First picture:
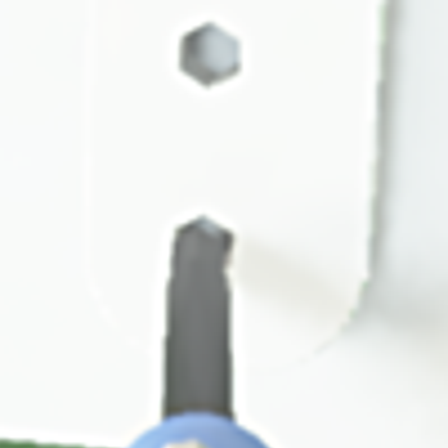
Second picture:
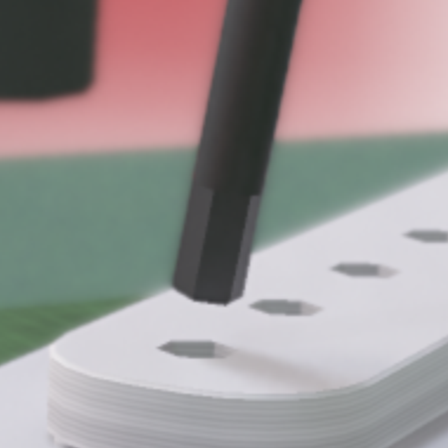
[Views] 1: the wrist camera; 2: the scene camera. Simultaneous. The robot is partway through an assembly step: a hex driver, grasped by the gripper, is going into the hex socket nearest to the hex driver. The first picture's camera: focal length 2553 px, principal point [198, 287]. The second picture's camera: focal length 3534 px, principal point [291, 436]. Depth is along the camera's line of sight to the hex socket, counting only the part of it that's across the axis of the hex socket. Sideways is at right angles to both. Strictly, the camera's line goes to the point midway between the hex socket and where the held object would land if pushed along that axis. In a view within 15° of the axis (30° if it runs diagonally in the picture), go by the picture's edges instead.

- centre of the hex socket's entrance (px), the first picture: [202, 247]
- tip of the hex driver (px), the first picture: [197, 255]
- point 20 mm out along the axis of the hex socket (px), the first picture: [171, 314]
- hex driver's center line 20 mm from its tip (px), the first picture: [197, 327]
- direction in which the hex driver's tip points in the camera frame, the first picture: [0.00, -0.34, 0.94]
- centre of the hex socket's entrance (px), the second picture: [197, 349]
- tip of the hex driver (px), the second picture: [205, 295]
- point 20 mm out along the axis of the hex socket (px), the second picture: [210, 119]
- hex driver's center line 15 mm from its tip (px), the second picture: [239, 127]
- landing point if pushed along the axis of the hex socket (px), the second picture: [202, 348]
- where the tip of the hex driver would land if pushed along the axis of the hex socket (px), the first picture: [204, 240]

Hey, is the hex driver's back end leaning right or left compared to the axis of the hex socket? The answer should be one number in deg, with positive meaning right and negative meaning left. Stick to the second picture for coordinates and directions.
8

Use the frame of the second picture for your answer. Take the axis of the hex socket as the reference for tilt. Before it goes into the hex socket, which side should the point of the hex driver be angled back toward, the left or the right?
It should be angled back toward the right.

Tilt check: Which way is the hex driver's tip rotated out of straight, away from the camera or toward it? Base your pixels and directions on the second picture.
The tip is rotated 4° away from the camera.

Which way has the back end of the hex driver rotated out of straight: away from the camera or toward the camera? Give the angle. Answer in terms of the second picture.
Toward the camera, 4°

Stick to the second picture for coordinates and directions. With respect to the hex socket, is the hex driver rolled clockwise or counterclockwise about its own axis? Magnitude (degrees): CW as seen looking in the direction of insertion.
2° counterclockwise

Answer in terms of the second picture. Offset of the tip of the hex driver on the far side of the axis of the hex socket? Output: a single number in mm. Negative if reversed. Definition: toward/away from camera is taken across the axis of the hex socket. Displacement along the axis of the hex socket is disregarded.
0.6

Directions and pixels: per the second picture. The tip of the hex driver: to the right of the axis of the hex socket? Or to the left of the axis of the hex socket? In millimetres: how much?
0.5 mm right

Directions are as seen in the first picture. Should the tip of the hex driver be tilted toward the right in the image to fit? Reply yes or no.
yes

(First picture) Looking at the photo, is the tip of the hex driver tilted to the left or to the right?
To the left.
